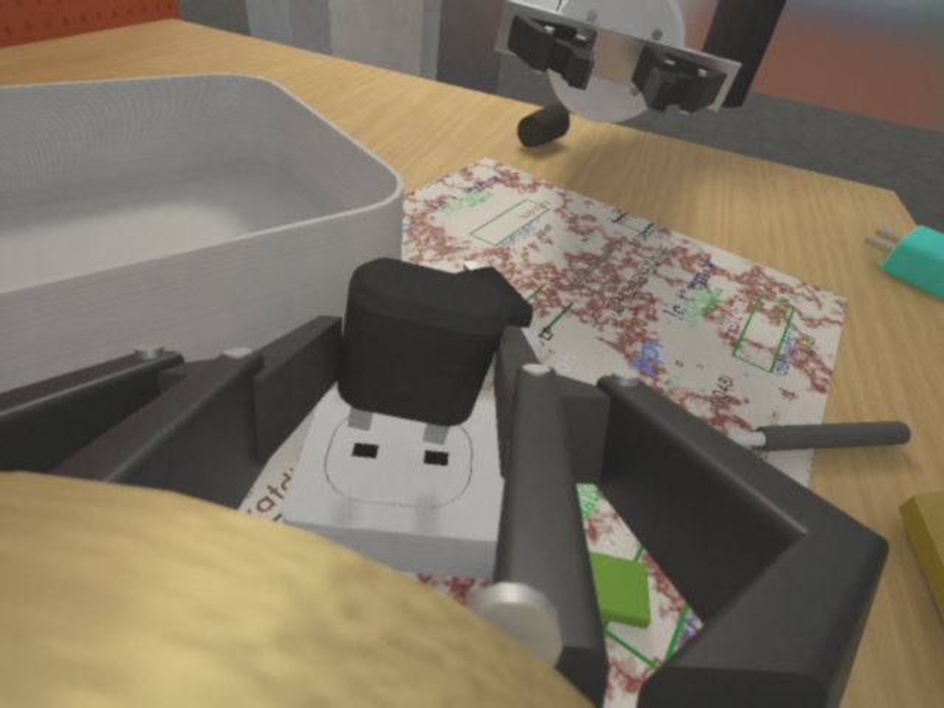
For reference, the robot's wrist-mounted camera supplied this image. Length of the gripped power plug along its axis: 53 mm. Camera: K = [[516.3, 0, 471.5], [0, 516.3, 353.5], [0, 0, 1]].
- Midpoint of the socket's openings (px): (400, 454)
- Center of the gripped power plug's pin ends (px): (396, 431)
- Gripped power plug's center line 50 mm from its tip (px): (430, 297)
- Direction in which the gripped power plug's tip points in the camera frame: [-0.25, 0.72, 0.65]
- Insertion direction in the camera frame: [-0.12, 0.73, 0.67]
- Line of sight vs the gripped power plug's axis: 39°
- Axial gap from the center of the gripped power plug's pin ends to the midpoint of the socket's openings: 12 mm
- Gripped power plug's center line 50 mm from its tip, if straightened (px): (401, 293)
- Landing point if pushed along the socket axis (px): (396, 456)
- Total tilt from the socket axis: 8°
